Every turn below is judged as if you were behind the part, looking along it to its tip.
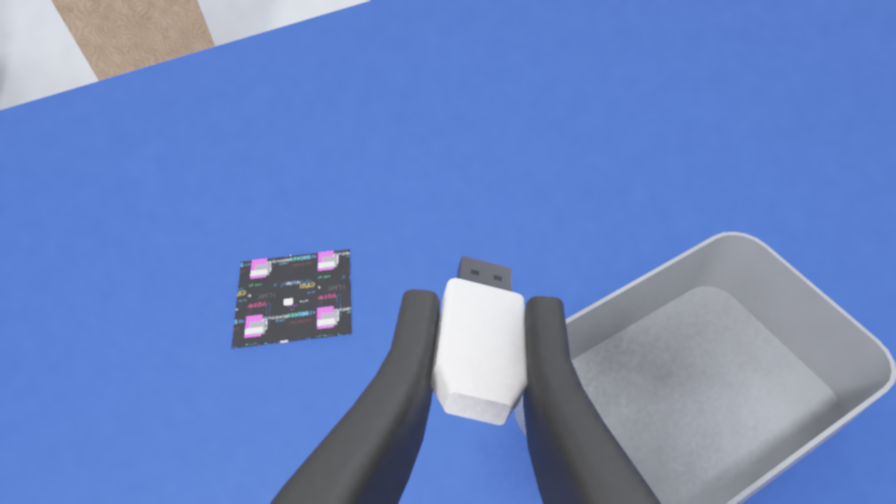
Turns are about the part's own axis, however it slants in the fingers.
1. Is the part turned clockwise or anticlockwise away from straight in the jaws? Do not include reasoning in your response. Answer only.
Clockwise
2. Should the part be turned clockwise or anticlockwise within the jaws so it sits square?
Anticlockwise
